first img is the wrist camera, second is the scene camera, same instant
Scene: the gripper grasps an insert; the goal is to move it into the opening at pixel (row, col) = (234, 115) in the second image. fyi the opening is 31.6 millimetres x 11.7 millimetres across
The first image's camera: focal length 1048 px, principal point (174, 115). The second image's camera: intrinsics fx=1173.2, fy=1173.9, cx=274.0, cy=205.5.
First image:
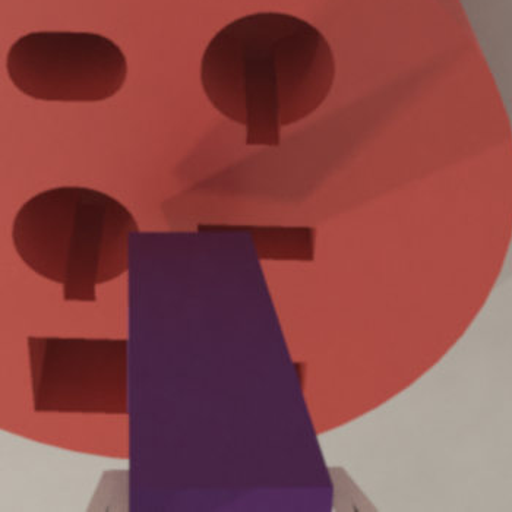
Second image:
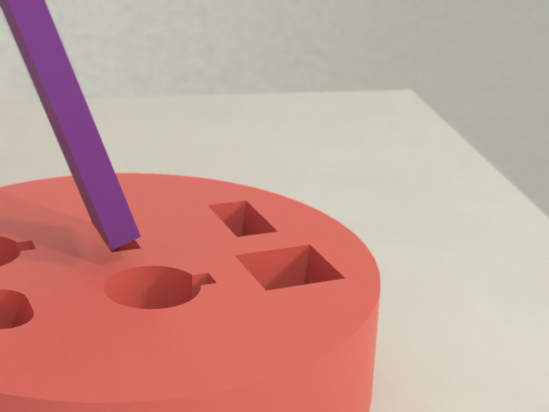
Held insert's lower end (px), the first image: (188, 252)
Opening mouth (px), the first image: (256, 242)
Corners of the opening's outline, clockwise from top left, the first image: (197, 224), (317, 227), (313, 261), (196, 257)
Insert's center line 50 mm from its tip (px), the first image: (202, 338)
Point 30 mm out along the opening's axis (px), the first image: (260, 322)
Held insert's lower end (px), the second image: (115, 229)
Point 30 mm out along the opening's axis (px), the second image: (114, 162)
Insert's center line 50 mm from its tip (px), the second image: (66, 110)
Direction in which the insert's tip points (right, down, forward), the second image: [0.30, 0.86, 0.42]
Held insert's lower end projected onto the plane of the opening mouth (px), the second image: (116, 254)
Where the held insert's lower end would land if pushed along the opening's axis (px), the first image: (189, 227)
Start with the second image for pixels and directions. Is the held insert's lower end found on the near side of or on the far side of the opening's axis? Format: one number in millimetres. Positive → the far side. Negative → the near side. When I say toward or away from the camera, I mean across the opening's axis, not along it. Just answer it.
-18.5
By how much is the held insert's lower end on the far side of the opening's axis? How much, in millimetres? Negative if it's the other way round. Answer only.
-18.5
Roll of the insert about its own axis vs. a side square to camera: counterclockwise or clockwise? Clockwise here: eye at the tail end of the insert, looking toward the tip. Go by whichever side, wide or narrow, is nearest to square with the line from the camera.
Counterclockwise
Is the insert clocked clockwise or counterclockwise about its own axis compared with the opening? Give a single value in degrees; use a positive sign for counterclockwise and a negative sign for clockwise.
0
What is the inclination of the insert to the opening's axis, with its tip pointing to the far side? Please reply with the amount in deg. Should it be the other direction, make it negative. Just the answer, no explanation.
1
